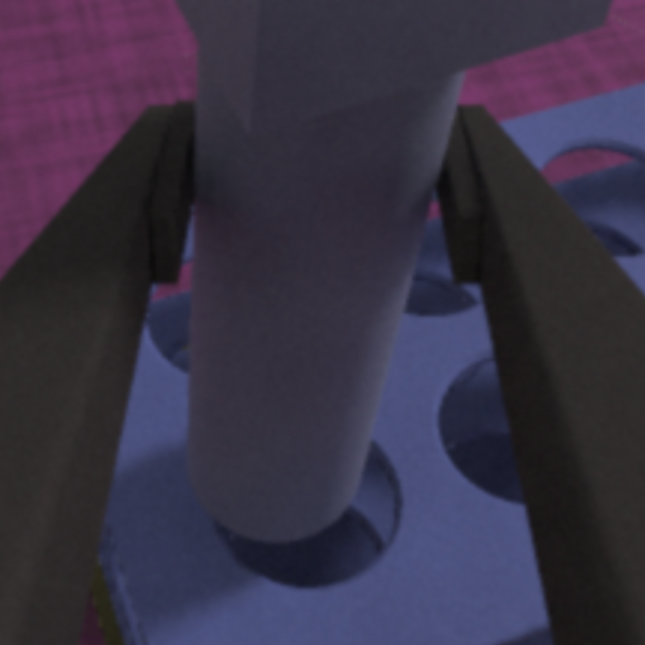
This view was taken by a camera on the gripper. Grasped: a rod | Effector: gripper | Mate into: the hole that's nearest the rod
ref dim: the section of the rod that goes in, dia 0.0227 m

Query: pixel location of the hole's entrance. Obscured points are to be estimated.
x=306, y=498
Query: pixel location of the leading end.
x=273, y=463
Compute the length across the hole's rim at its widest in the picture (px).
179 px
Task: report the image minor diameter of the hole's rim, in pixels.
164 px
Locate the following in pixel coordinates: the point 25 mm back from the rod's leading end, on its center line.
x=287, y=369
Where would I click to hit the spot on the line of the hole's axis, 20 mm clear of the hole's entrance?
x=311, y=418
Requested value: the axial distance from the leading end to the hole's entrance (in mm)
6.2 mm
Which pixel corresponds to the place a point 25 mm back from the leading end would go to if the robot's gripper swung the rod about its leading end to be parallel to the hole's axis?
x=276, y=353
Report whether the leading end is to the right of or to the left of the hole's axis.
Left
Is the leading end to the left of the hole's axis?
Yes
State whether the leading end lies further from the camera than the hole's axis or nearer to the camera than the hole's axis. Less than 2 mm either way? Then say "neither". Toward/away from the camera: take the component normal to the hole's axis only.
neither
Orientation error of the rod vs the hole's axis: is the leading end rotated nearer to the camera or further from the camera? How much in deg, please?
Further, 4.6°
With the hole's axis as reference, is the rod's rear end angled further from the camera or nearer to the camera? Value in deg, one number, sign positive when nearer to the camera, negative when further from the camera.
4.6
